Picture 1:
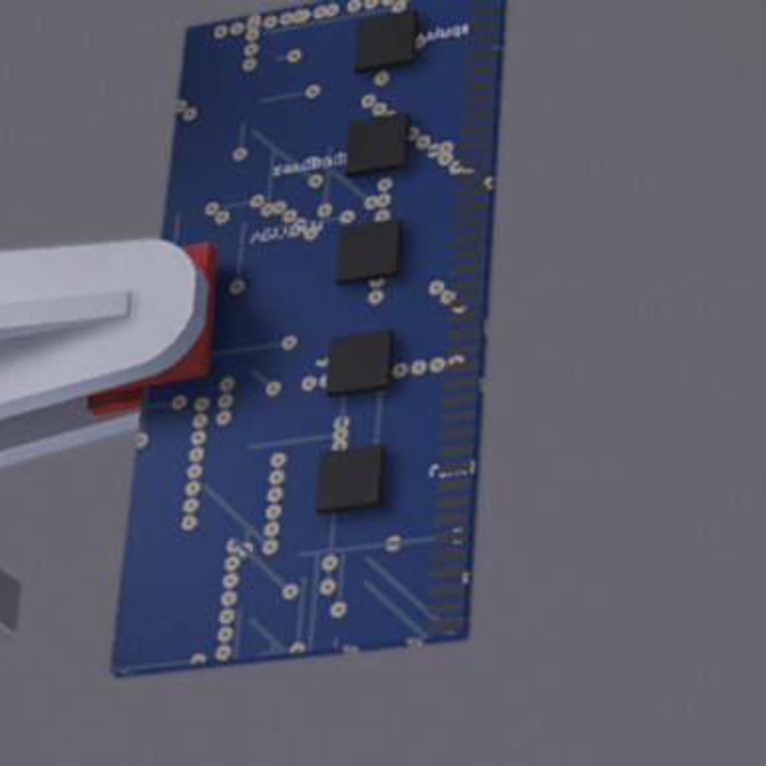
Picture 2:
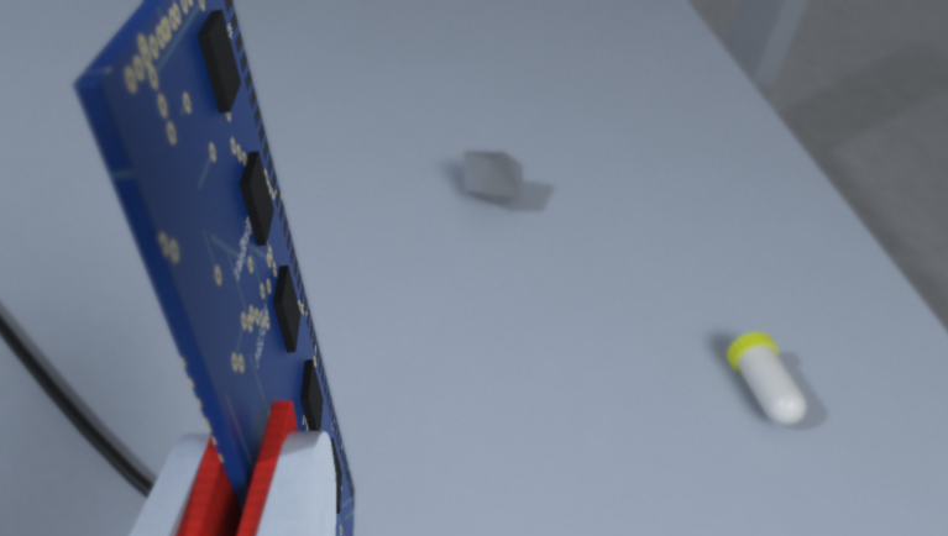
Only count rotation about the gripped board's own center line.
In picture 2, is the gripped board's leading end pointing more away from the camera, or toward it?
away
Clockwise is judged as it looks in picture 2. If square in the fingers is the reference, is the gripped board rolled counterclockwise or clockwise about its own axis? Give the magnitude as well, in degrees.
4 deg counterclockwise
